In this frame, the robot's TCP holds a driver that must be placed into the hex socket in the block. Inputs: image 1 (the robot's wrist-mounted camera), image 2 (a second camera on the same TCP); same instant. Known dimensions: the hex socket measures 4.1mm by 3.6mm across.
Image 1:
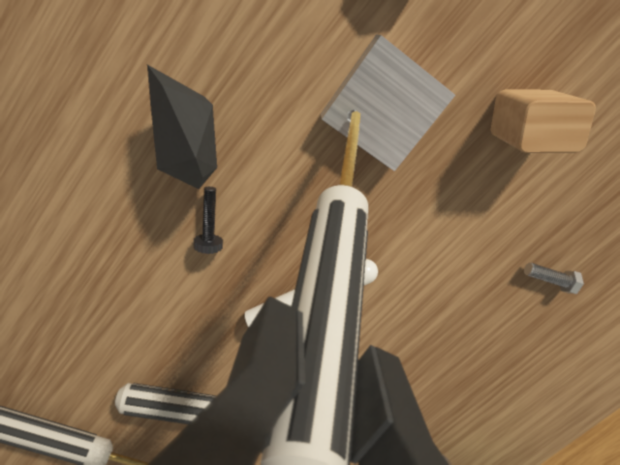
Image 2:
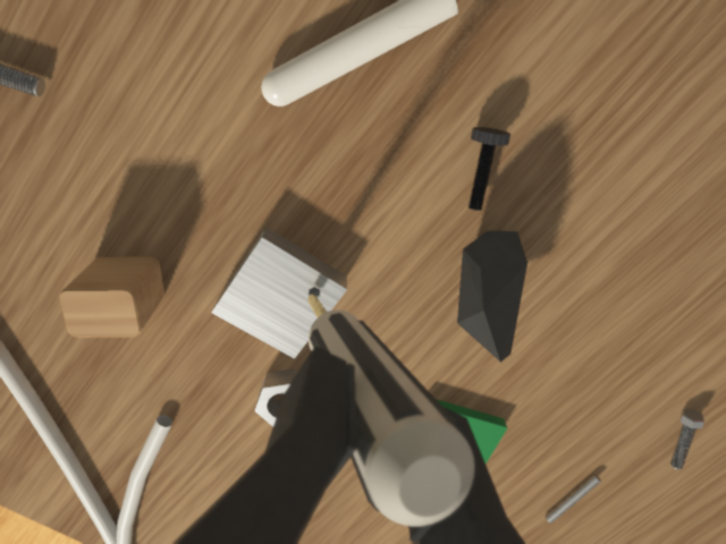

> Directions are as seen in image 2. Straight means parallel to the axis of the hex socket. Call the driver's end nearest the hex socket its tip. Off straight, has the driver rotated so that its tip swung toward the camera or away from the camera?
Away from the camera

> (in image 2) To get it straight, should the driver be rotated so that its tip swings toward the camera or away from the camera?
Toward the camera

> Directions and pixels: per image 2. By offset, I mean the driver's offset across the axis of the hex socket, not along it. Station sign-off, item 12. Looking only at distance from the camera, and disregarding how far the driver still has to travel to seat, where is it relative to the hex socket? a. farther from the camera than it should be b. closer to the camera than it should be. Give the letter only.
a

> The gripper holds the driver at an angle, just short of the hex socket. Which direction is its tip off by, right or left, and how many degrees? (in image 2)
Left, 8 degrees
